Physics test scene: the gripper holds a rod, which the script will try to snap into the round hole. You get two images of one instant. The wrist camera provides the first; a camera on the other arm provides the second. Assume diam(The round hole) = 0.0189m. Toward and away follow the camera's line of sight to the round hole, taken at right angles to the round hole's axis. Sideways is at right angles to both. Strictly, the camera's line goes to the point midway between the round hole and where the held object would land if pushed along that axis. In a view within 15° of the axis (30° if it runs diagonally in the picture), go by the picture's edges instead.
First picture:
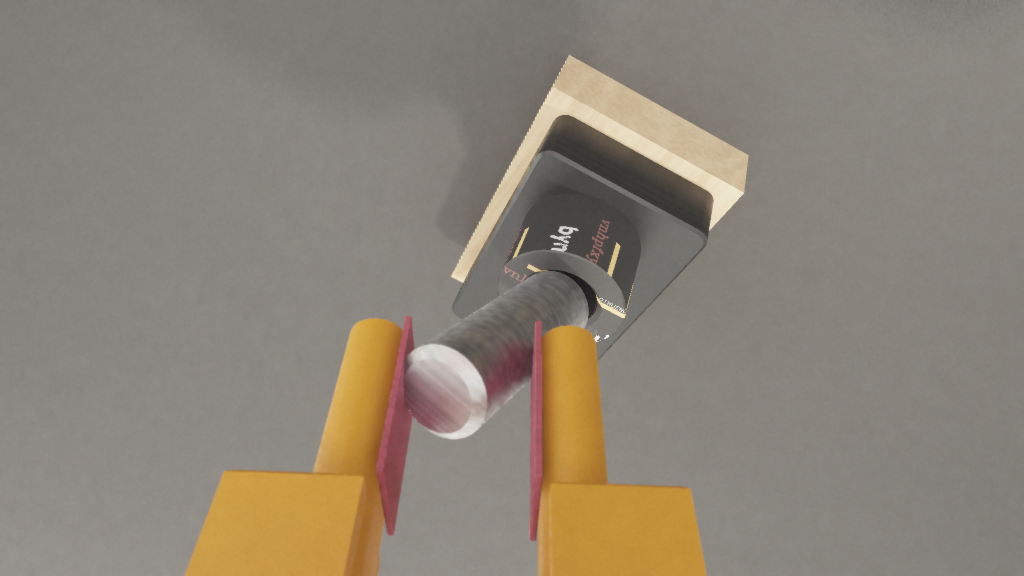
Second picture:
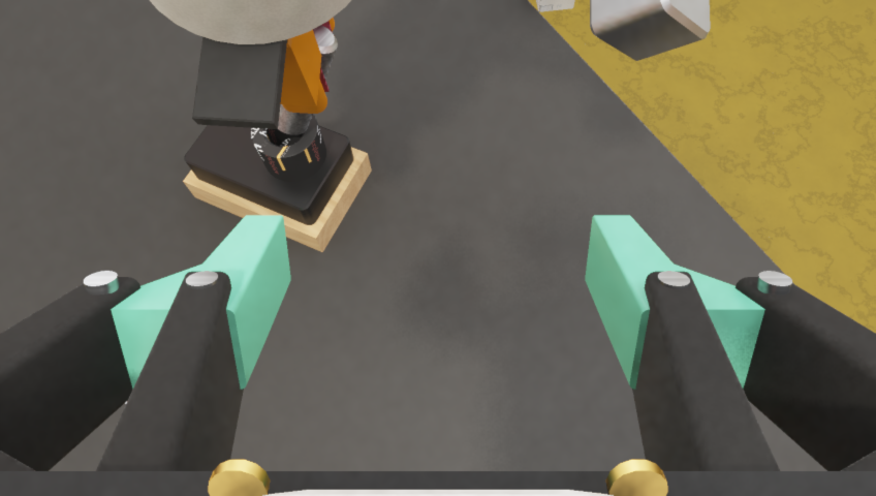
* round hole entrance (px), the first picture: (559, 301)
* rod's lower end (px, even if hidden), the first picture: (555, 305)
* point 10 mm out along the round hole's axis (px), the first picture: (549, 329)
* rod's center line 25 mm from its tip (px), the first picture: (511, 339)
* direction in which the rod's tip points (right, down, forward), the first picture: [0.44, -0.27, 0.86]
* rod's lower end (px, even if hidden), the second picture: (288, 123)
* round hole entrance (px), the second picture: (284, 129)
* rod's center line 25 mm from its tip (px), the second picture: (301, 86)
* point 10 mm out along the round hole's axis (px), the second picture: (279, 116)
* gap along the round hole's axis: 4.9 mm
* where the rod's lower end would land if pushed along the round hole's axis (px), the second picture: (291, 129)
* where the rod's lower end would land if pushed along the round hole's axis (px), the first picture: (560, 291)
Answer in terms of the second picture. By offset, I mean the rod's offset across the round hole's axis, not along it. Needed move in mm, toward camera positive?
-1.6 mm
